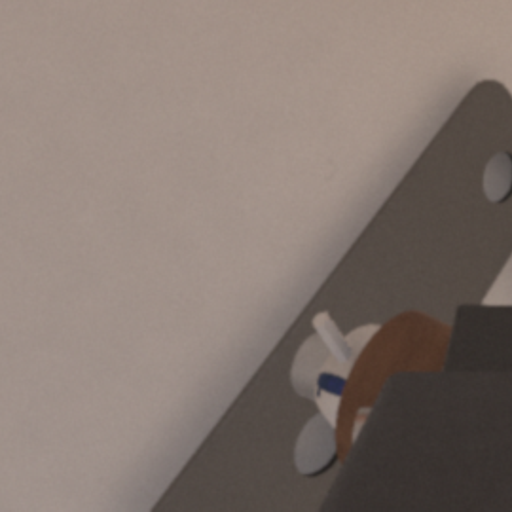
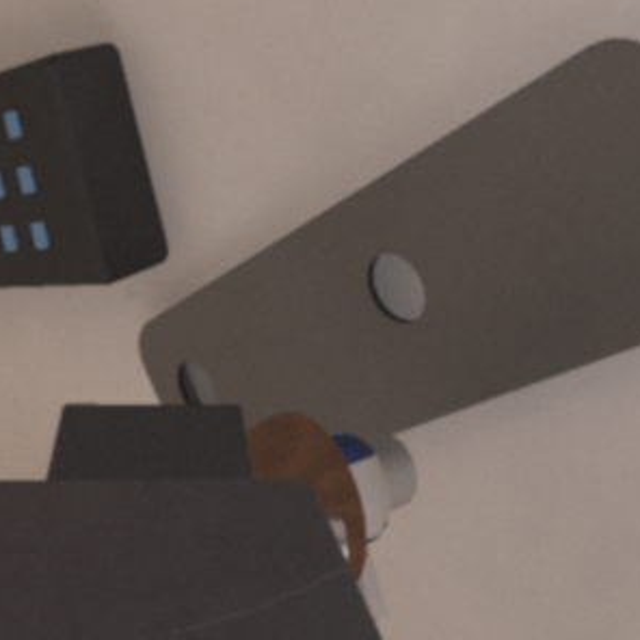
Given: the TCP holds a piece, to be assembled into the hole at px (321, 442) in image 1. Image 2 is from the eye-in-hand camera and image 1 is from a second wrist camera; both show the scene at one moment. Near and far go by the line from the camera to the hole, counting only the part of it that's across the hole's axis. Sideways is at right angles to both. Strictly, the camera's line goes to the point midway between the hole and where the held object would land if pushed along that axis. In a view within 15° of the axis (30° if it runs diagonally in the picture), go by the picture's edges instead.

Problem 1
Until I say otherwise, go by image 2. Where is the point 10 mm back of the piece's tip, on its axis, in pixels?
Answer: (339, 489)

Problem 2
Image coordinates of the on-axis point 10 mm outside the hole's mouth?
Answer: (352, 311)

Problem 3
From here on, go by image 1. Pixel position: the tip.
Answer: (313, 362)

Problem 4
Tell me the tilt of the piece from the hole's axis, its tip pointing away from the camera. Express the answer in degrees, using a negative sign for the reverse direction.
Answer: -10.6

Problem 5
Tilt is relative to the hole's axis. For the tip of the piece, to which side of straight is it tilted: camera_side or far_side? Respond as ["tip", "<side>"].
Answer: ["tip", "camera_side"]

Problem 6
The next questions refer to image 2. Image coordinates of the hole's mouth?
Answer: (395, 288)

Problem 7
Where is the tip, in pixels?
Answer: (394, 468)

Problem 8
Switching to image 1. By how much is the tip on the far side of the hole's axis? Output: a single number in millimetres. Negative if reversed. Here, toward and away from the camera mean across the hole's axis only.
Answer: -19.6

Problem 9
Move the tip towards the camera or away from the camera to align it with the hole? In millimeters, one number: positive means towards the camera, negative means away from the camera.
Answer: -19.6

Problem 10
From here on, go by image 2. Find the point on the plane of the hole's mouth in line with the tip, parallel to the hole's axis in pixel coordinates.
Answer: (441, 434)

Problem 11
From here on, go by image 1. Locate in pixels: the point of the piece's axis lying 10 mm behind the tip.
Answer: (363, 381)

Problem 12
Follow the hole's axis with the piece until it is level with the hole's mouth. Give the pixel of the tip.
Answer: (270, 344)

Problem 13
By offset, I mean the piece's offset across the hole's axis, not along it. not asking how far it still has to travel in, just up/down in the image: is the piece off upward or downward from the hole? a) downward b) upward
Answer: b

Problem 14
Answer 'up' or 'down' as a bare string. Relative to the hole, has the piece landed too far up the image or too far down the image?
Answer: up

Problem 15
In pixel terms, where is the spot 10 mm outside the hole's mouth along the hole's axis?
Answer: (359, 461)

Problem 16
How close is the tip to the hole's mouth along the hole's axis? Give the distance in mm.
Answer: 11.4 mm

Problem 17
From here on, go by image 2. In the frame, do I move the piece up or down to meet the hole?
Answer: up
